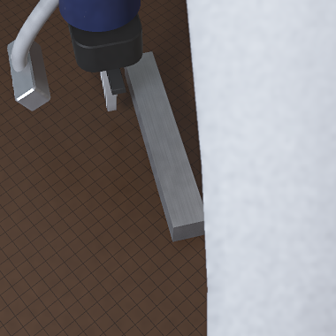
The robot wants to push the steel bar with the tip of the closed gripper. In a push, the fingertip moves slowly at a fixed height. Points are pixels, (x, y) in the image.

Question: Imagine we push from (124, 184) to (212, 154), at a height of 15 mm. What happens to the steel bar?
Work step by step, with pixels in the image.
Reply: In the image, it goes mostly right.
The center of mass is at (161, 138).
The push's line passes below the center of mass.
Pushing right, below the center of mass, turns it counterclockwise.
Answer: It slides, and turns counterclockwise by about 35° (seen from above).
